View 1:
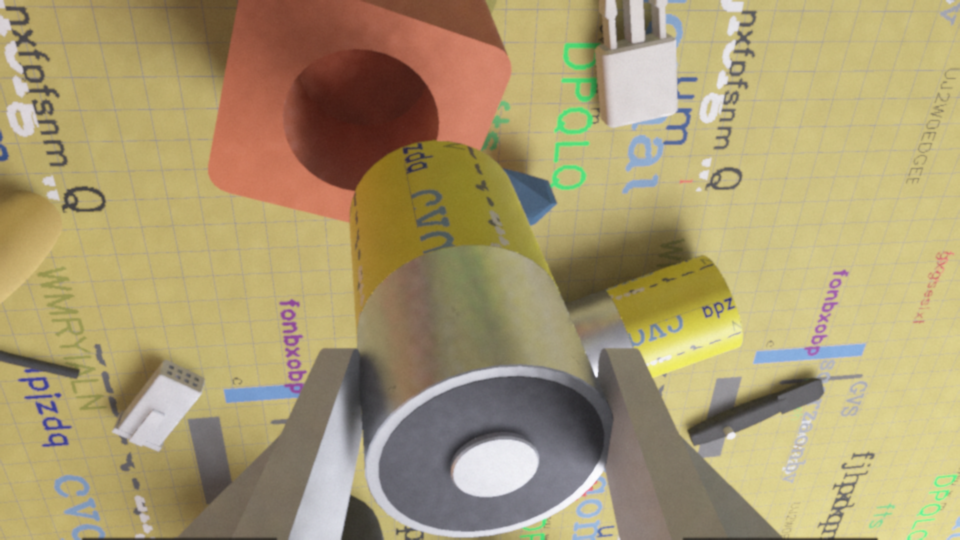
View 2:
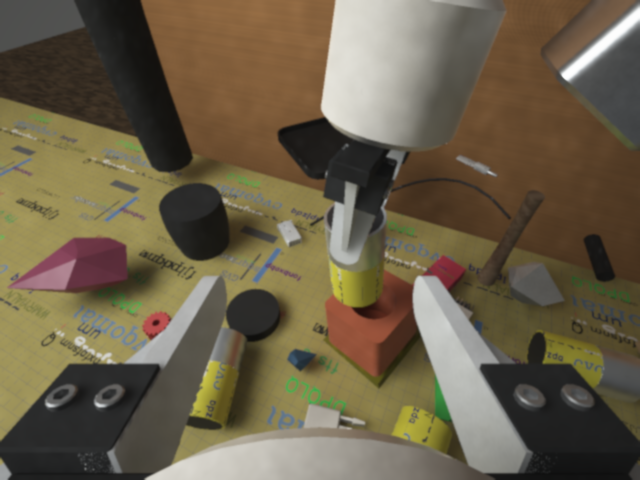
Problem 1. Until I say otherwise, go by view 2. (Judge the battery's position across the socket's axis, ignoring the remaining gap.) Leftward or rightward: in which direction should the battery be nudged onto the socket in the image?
Rightward

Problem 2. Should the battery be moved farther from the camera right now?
Yes

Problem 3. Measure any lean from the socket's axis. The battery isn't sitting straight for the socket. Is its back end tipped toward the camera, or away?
Toward
